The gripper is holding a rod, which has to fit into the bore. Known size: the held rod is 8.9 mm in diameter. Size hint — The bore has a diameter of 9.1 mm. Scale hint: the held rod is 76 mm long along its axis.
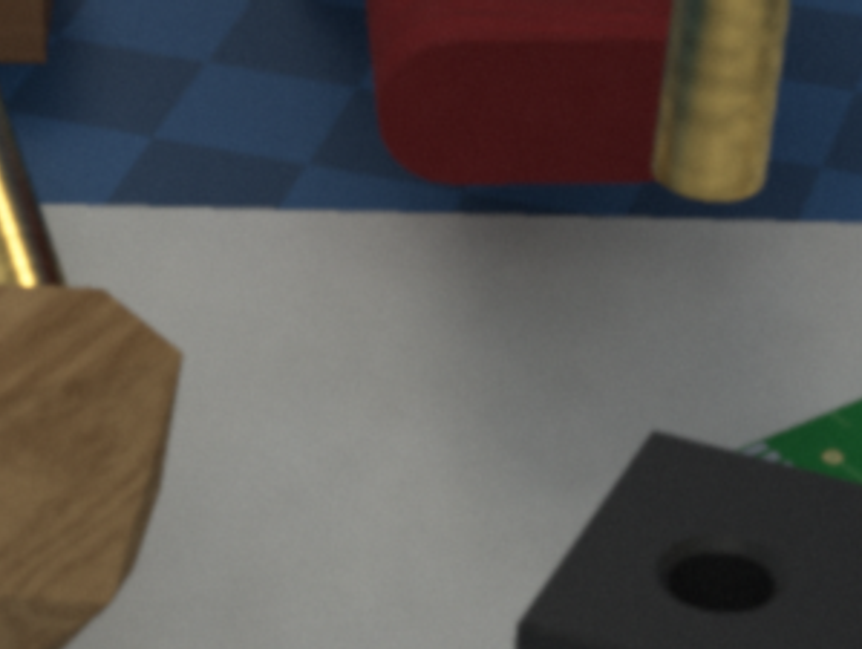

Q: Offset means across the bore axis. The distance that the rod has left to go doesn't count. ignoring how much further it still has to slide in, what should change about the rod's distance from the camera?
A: make it closer
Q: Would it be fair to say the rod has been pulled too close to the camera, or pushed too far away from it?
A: pushed
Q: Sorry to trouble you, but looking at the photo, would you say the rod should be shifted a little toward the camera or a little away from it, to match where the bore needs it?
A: toward
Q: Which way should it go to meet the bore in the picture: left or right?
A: Right
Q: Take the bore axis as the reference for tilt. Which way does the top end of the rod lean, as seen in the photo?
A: Right
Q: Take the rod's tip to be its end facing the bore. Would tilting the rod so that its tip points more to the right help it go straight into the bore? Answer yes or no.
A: yes
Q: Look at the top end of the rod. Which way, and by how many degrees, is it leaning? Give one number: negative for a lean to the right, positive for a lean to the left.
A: -3°
